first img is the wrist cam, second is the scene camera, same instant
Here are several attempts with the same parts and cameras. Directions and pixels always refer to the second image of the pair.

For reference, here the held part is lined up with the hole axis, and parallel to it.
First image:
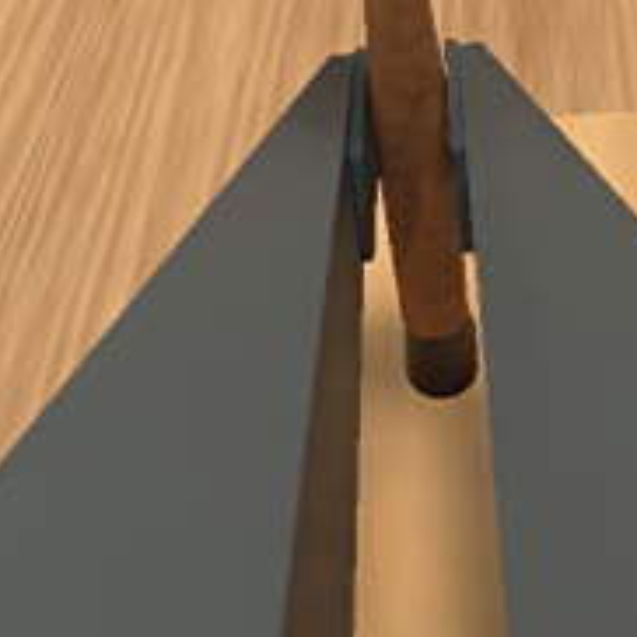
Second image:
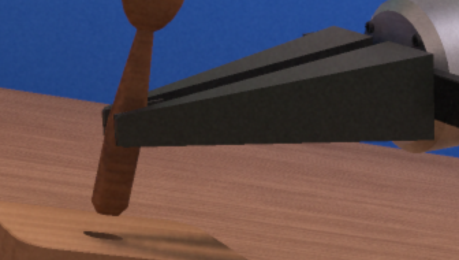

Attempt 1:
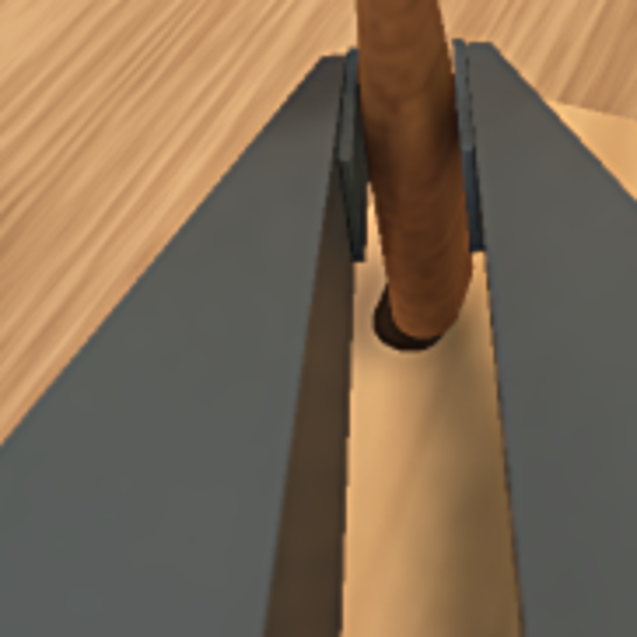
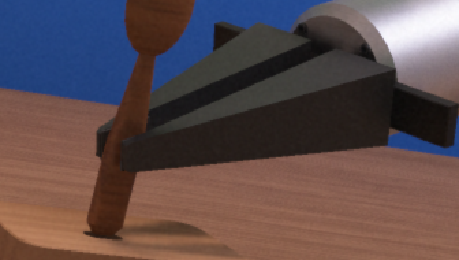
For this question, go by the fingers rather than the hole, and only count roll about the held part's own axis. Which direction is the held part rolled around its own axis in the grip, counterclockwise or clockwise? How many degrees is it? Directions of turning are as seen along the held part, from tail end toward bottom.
clockwise, 19°
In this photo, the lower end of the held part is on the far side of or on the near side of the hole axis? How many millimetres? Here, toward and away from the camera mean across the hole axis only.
far side, 3 mm
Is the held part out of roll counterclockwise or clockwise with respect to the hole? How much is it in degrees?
counterclockwise, 2°
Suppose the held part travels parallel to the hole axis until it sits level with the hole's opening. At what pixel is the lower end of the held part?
(101, 234)

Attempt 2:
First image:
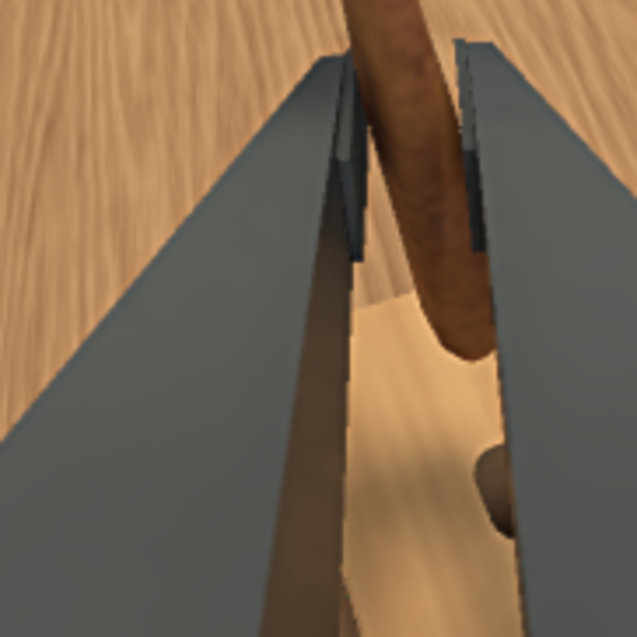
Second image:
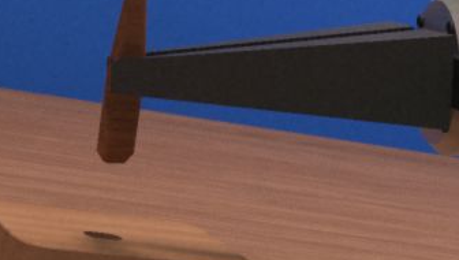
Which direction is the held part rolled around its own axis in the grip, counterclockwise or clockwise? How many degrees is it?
counterclockwise, 19°
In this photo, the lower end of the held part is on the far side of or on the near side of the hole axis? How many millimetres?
near side, 4 mm
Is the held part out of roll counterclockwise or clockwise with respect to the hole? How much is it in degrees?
counterclockwise, 3°
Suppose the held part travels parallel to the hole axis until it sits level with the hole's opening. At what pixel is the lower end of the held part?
(98, 237)

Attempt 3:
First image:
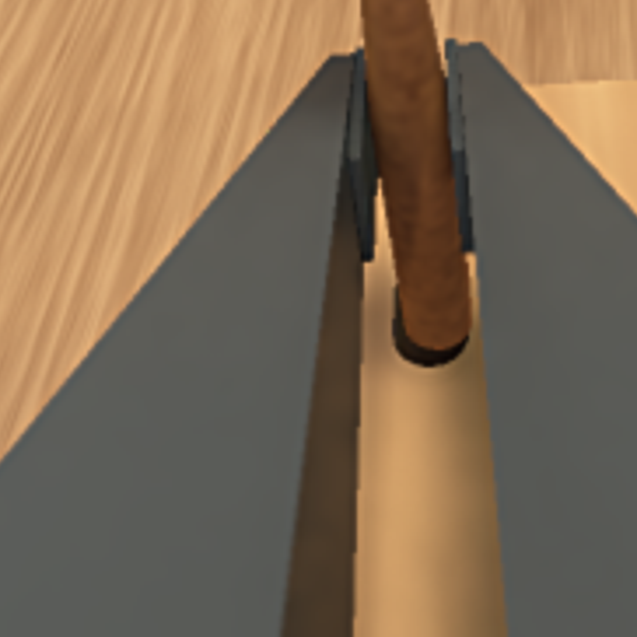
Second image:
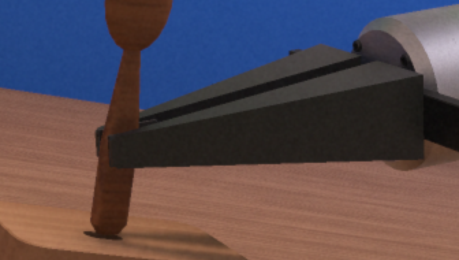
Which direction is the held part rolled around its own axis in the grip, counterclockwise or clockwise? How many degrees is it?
0°
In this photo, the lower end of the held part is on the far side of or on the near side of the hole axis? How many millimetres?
far side, 2 mm
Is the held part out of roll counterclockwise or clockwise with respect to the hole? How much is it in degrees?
counterclockwise, 2°
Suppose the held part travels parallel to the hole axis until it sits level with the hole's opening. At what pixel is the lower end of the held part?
(106, 235)

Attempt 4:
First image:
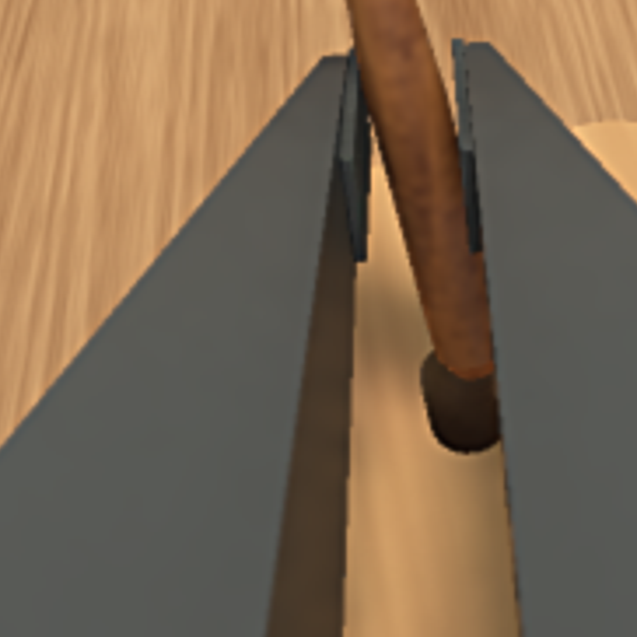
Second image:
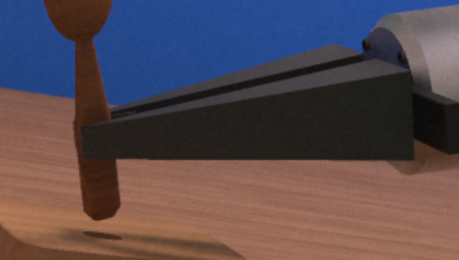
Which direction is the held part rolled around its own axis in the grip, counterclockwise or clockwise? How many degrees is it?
counterclockwise, 9°
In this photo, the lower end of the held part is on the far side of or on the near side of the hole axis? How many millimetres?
far side, 1 mm
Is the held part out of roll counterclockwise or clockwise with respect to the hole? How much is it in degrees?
counterclockwise, 2°
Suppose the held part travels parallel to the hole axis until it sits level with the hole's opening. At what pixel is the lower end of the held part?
(99, 234)

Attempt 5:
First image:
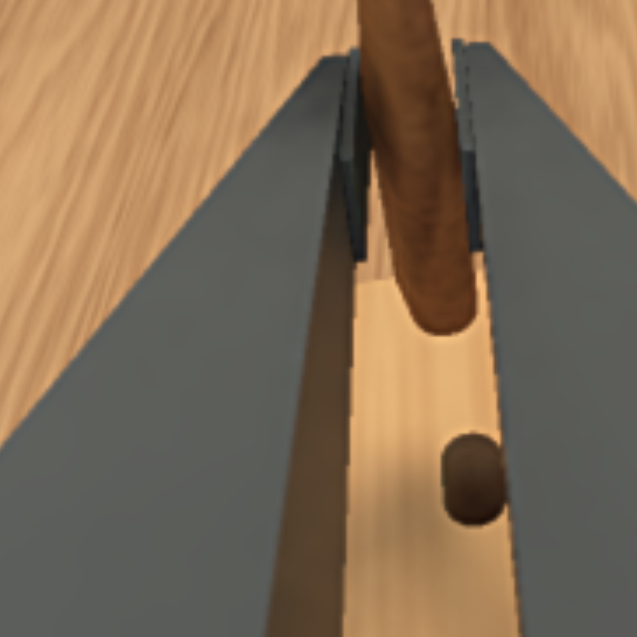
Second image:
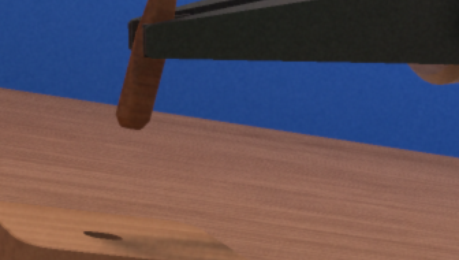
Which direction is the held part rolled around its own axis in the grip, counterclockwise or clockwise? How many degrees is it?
counterclockwise, 18°
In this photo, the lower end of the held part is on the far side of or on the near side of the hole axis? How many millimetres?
near side, 1 mm
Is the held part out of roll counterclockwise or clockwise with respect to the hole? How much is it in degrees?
counterclockwise, 18°
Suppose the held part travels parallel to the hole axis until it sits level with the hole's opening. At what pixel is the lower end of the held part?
(107, 237)
